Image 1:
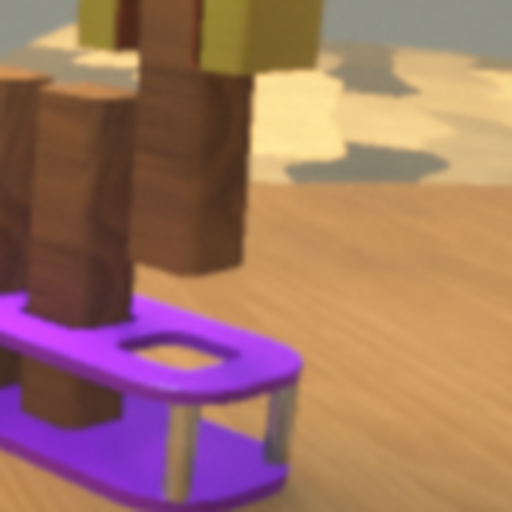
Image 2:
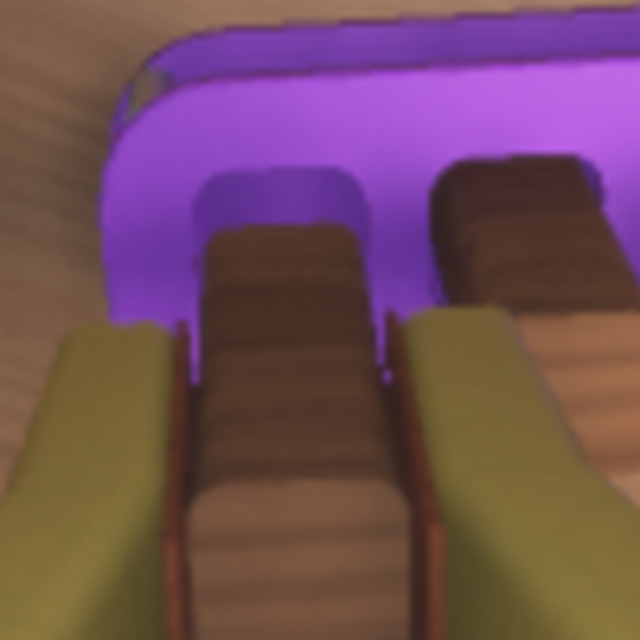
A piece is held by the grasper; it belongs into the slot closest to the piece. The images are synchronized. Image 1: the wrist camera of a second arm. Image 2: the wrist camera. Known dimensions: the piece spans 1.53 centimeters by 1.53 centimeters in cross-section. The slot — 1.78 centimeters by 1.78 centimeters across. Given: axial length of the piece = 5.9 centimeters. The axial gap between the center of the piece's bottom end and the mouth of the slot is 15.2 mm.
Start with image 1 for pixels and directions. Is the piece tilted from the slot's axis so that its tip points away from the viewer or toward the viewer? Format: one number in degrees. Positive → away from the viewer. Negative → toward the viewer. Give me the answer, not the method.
2

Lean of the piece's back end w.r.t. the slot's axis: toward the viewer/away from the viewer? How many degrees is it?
toward, 2°
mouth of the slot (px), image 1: (179, 349)
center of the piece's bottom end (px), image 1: (185, 262)
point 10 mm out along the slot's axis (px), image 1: (184, 291)
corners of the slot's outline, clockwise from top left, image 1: (104, 344), (175, 328), (253, 354), (183, 372)
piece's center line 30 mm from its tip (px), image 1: (196, 81)
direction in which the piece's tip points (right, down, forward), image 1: [-0.02, 0.97, 0.25]
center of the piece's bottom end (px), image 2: (284, 300)
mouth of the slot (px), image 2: (281, 251)
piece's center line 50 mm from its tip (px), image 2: (297, 524)
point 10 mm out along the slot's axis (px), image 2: (283, 286)
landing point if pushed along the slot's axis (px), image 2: (280, 247)
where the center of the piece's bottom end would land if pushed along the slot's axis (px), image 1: (177, 349)

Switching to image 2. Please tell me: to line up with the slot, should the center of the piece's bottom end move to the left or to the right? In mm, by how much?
0.0 mm
